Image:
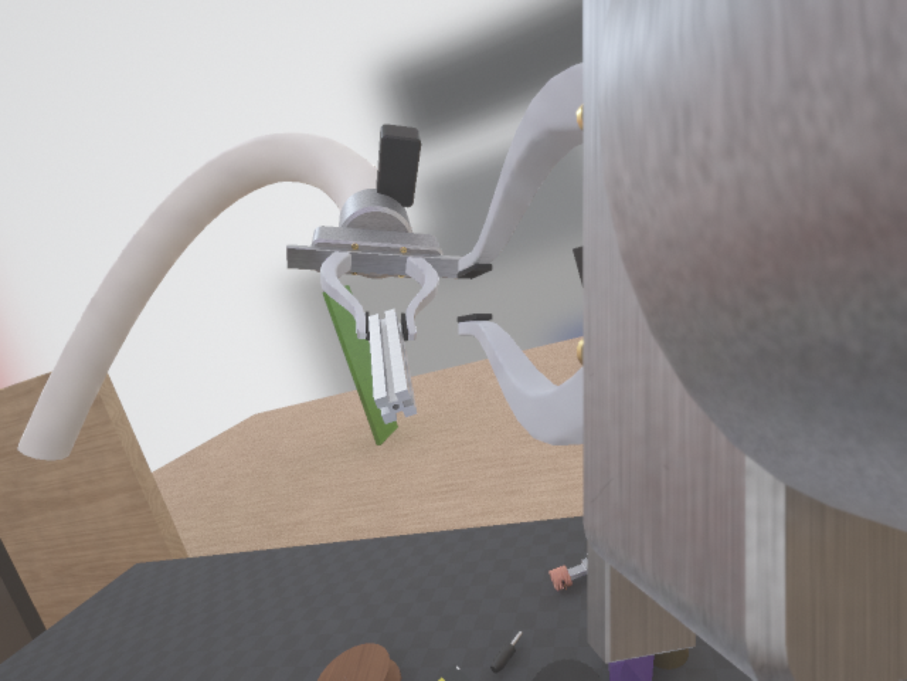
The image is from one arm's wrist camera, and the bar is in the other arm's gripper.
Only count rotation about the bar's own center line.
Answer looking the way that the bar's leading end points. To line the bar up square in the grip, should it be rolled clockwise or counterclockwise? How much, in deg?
23 degrees counterclockwise
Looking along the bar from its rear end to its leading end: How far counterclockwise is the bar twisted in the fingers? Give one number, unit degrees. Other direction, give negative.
-23
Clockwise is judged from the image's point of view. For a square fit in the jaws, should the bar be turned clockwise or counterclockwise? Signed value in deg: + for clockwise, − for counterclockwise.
23
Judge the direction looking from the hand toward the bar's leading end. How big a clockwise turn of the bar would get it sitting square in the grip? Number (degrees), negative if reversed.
-23
